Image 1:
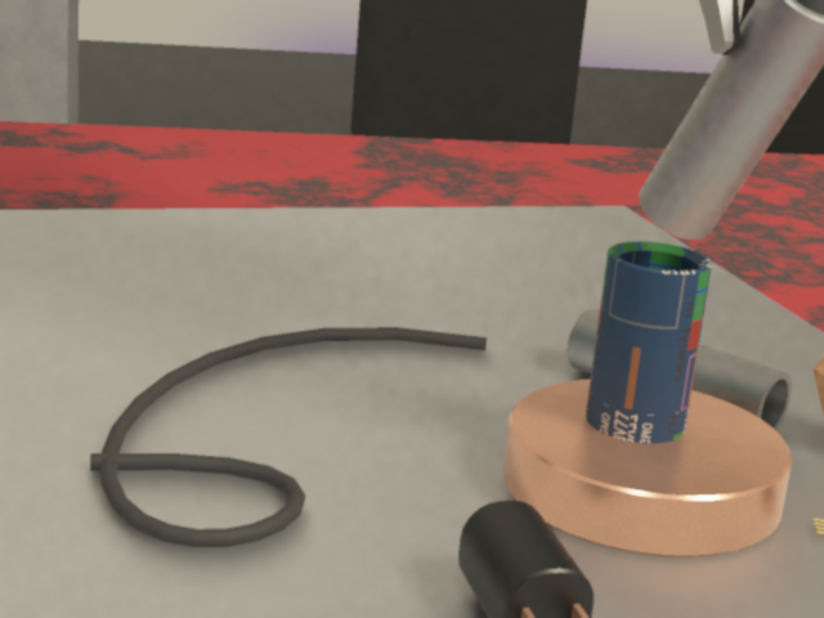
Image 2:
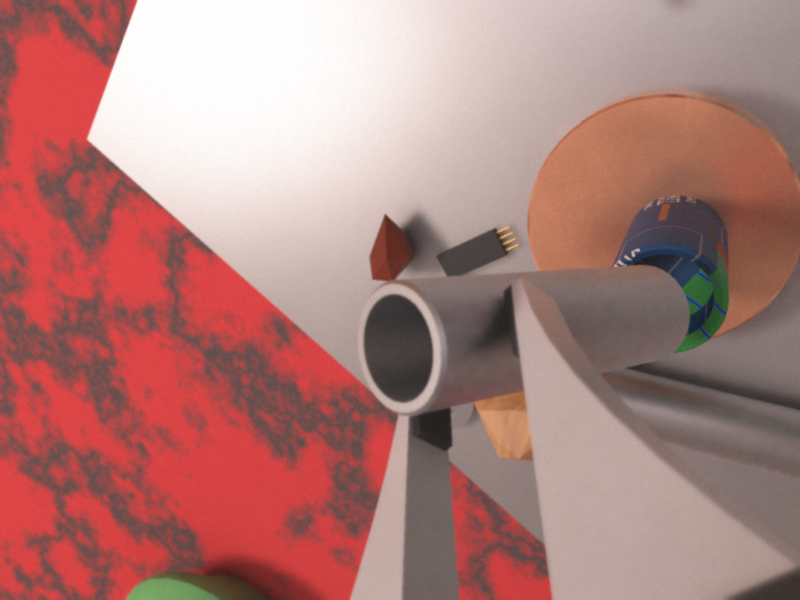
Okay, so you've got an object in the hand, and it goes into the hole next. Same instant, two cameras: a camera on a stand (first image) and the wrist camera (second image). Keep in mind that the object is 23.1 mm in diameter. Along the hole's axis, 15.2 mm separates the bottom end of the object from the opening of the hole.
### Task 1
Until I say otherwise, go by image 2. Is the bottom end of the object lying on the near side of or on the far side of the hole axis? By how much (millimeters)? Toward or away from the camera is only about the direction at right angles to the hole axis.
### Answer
near side, 1.6 mm
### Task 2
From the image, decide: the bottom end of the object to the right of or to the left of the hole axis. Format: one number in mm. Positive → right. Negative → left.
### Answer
-4.0
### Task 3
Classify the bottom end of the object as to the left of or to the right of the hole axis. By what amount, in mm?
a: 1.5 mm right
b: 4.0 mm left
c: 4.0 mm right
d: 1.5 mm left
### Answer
b
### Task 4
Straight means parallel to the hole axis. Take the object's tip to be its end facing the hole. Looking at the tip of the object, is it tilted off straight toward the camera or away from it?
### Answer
Away
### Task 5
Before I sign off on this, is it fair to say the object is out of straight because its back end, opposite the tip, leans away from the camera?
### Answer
No
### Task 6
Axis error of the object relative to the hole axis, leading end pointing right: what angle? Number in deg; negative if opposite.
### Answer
28
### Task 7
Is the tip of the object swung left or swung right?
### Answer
It's swung right.
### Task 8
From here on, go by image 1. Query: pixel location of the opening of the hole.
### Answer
(659, 256)
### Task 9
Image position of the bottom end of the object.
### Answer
(676, 210)
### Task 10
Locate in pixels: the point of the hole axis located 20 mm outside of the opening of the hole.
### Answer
(669, 189)
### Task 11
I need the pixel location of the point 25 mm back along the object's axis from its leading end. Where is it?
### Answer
(717, 145)
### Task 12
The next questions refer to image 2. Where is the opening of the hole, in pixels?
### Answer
(663, 300)
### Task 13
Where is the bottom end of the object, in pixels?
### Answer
(642, 313)
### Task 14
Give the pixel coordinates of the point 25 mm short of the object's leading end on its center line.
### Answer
(580, 322)
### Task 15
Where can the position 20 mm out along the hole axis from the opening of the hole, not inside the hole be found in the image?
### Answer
(657, 331)
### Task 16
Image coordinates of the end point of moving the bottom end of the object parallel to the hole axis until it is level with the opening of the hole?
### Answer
(648, 291)
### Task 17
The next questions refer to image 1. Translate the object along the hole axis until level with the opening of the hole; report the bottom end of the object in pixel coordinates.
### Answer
(668, 260)
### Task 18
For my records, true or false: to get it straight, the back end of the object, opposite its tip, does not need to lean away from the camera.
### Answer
False
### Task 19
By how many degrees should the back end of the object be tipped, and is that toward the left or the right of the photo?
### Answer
19°, toward the left.
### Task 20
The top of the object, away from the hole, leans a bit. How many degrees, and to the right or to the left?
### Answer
19° to the right
